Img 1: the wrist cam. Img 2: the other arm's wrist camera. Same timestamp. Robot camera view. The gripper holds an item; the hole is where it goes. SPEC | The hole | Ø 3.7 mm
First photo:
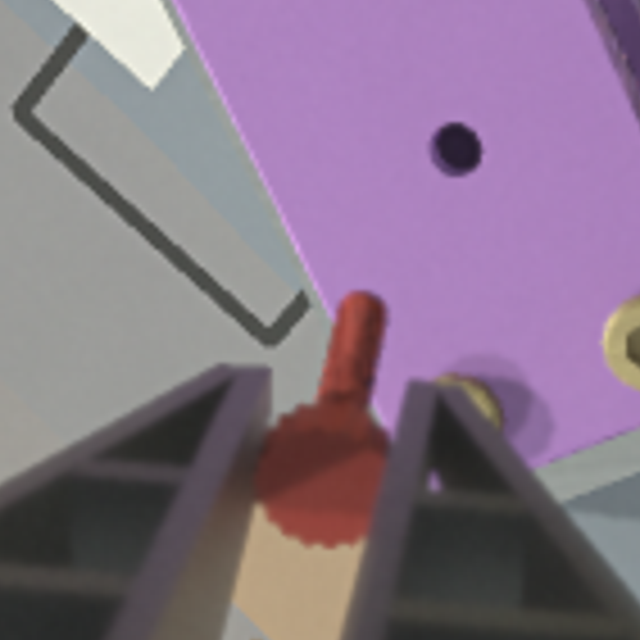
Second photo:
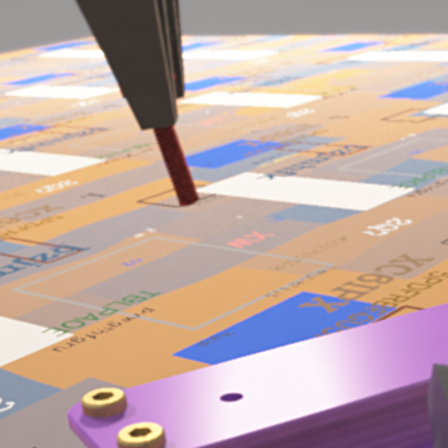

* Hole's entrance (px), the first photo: (455, 150)
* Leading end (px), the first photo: (363, 312)
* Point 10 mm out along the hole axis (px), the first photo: (417, 183)
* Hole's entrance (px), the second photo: (231, 397)
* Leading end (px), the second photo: (189, 201)
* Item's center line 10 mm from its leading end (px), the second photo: (164, 132)
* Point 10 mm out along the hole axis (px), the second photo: (224, 334)
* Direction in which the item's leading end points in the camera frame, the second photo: [0.29, 0.78, 0.56]
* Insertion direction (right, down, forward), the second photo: [0.09, 0.90, 0.43]
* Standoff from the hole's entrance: 30.0 mm
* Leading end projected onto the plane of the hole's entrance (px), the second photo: (212, 404)
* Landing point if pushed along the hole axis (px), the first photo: (485, 192)

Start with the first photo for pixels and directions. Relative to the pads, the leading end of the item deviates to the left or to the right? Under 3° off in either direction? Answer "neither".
neither

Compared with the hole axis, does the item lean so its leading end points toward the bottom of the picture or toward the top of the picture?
Up

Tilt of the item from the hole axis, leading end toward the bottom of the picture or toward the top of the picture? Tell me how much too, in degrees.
12° up

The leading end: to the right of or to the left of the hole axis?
Right

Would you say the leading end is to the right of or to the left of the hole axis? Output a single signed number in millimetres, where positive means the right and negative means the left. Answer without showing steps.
2.0

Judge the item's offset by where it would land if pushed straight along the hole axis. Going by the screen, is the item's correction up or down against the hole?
The correction is up on the screen.

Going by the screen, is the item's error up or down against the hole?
The error is down on the screen.

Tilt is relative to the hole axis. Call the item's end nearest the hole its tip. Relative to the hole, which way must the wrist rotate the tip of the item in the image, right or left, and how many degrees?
Right, 9 degrees

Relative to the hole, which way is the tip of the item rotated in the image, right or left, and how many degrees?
Left, 9 degrees

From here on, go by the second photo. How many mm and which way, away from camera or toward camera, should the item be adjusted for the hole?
1.9 mm away from the camera.

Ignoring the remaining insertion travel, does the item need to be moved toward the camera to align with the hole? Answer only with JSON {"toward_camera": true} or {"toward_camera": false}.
{"toward_camera": false}
